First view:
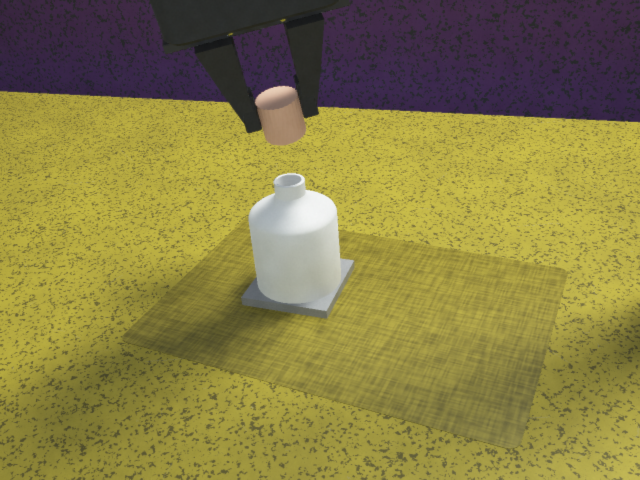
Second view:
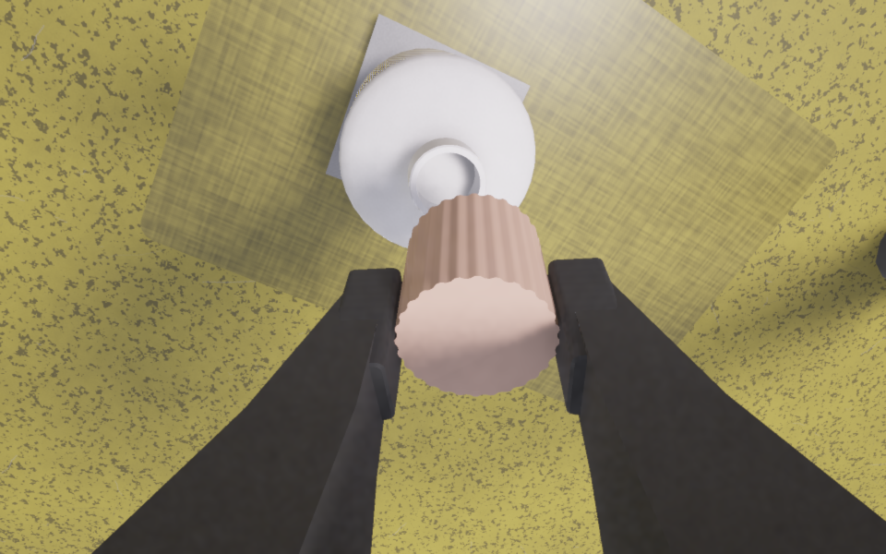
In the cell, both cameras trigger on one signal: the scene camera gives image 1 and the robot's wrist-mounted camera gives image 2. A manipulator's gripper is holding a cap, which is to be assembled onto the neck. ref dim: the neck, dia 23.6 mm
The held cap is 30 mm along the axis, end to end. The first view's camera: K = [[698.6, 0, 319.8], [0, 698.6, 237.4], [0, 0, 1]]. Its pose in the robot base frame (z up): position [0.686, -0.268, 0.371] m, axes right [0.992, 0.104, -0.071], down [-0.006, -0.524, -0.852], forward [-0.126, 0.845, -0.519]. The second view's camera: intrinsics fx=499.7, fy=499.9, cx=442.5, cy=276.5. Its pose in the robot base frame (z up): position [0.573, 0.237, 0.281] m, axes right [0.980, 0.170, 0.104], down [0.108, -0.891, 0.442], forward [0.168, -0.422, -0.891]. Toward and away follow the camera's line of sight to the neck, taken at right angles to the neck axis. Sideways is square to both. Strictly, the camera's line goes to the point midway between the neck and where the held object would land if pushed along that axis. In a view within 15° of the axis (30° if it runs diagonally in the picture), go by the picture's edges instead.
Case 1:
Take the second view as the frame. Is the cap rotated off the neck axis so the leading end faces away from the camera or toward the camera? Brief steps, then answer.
Leading end at [473, 252]
20 mm back along its center line: [475, 308]
If it were straight, that would be at [489, 292]
The difference has a component of 10.2 px away from the camera
At about 4.35 px/mm, that's 10.2 / 4.35 = 2.3 mm
Its back end leans asin(2.3 / 20) = 7° that way, so its leading end points toward the camera
Final answer: toward

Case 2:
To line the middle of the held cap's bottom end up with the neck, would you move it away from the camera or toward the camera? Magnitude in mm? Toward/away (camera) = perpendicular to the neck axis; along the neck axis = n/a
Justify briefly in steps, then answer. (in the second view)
The second view: leading end at [473, 252], neck at [448, 185]
The first view: leading end at [285, 133], neck at [289, 180]
Let g be the gap along the axis, d the offset away from the second view's camera, and s the offset to the right in the second view
s ≈ -0.5 mm
In the second view it looks 16.4 mm out along the axis: 0.3 g + 0.96 d + 0.01 s = 16.4
In the first view it looks 33.8 mm out along the axis: 0.9 g - 0.42 d + 0.16 s = 33.8
Solving: g = 39.8 mm, d = 4.6 mm
Final answer: 4.6 mm toward

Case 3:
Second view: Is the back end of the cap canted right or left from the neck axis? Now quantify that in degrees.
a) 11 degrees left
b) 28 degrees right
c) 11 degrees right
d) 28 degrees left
a

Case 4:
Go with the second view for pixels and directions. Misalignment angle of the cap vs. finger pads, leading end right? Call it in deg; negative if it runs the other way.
0
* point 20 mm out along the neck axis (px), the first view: [286, 155]
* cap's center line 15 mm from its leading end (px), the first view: [281, 115]
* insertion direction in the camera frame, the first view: [0.07, 0.85, 0.52]
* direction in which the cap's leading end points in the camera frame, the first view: [0.19, 0.73, 0.66]
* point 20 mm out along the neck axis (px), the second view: [457, 206]
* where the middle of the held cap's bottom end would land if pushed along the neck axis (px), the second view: [452, 199]
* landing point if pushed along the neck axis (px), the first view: [290, 182]

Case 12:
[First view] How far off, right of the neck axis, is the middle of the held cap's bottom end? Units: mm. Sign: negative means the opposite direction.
1.2

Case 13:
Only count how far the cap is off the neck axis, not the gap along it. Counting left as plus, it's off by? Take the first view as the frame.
-1.2 mm

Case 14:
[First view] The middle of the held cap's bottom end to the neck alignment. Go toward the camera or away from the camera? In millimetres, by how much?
4.6 mm away

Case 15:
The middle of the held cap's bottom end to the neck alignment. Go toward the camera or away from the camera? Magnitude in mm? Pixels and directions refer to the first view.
4.6 mm away
